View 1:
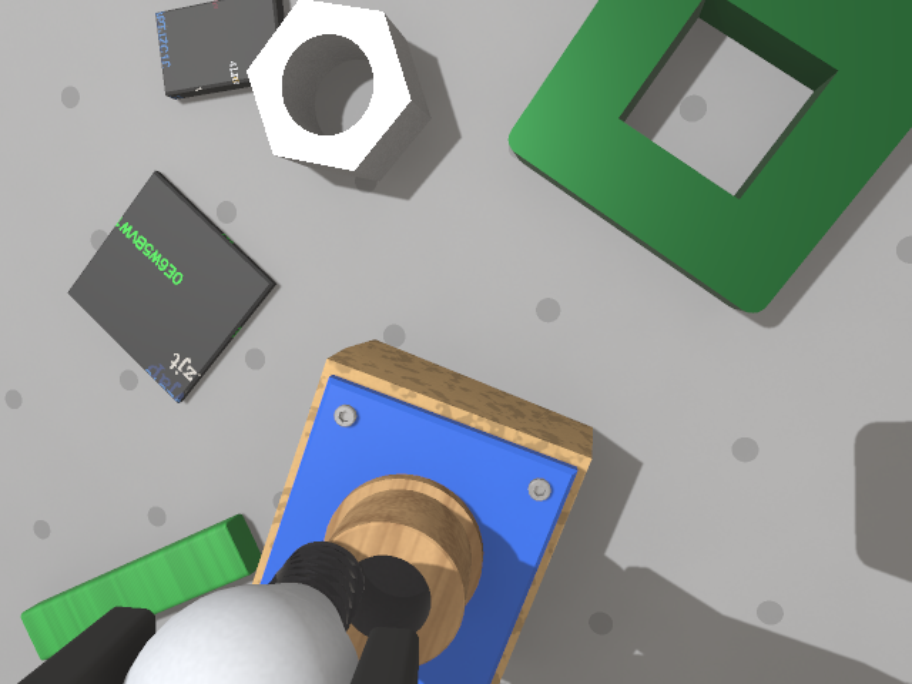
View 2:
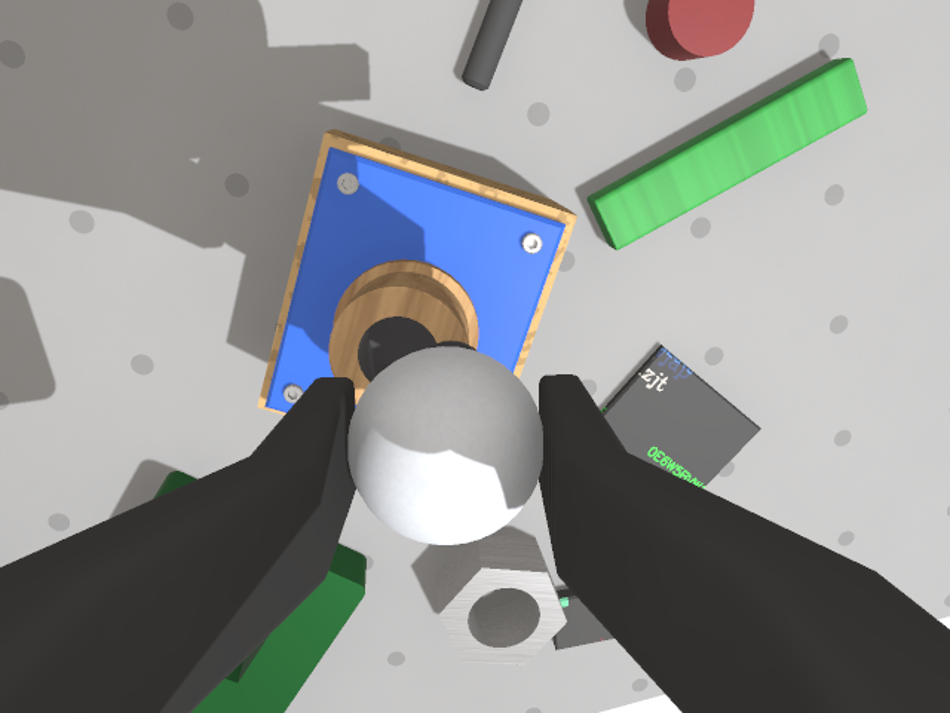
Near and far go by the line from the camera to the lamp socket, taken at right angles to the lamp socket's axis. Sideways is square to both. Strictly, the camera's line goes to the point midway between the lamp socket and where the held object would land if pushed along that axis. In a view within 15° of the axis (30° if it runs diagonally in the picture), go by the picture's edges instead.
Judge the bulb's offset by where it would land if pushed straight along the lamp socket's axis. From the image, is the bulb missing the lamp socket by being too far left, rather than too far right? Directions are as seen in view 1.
Yes
